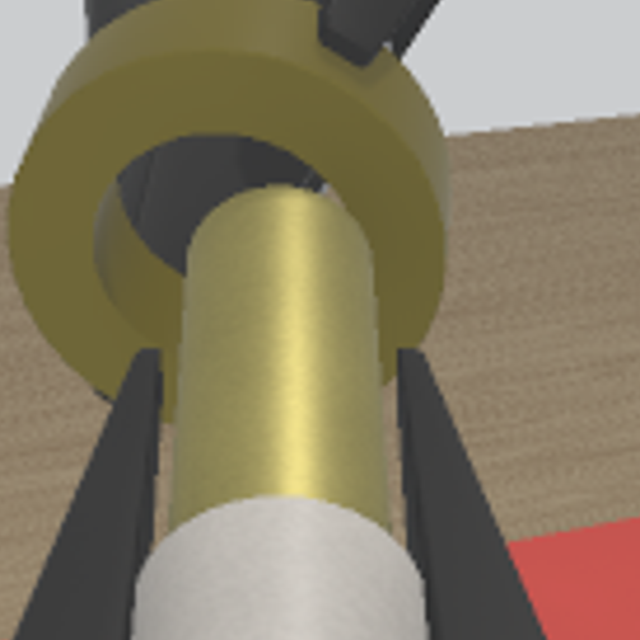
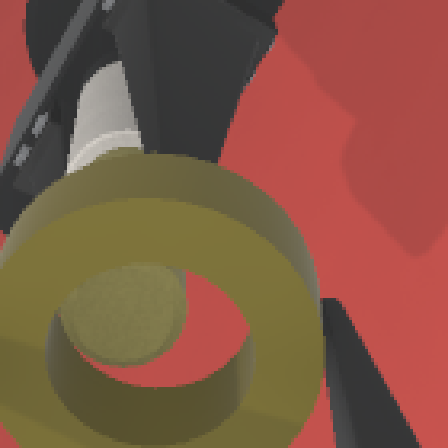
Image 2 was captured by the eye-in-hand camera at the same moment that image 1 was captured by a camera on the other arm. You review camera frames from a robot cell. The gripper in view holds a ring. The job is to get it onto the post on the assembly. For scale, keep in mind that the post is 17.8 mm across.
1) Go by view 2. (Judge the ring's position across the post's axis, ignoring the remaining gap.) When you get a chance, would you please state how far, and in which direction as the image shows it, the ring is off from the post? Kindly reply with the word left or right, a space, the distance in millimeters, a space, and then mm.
right 4.4 mm

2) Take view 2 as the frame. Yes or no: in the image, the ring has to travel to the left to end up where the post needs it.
Yes

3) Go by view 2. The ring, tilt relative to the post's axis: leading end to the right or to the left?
right

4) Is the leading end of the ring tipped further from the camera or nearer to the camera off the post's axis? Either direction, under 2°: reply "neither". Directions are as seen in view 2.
nearer

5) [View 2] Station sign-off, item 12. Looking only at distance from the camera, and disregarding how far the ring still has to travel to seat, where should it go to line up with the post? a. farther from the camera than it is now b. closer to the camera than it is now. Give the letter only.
a
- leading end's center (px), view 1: (224, 253)
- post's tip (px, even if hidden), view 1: (279, 259)
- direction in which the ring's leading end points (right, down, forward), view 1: [-0.10, 0.53, -0.84]
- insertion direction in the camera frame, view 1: [0.00, 0.53, -0.85]
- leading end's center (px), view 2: (155, 303)
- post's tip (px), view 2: (122, 314)
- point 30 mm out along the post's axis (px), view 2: (118, 413)
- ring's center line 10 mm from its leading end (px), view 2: (151, 339)
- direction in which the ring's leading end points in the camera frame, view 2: [0.08, -0.46, 0.89]
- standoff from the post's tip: 4.7 mm
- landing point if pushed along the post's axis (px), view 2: (155, 290)
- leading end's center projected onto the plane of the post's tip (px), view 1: (223, 278)

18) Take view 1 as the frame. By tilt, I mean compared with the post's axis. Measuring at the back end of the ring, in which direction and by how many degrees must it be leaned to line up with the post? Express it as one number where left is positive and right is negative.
+6°

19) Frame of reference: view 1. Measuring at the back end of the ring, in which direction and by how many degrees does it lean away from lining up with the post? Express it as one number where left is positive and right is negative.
-6°
